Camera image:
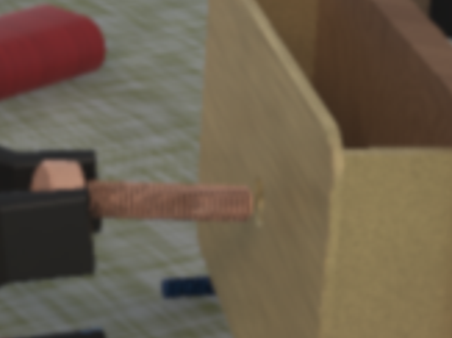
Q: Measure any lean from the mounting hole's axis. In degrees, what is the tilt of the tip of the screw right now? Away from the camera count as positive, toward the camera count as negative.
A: +12°

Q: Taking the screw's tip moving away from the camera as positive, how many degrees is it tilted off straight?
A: 12°

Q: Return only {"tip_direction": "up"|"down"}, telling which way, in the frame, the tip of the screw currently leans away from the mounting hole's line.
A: {"tip_direction": "down"}

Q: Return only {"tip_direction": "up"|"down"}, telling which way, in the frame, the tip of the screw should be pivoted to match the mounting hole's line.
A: {"tip_direction": "up"}

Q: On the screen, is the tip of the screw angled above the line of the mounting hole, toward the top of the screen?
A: No
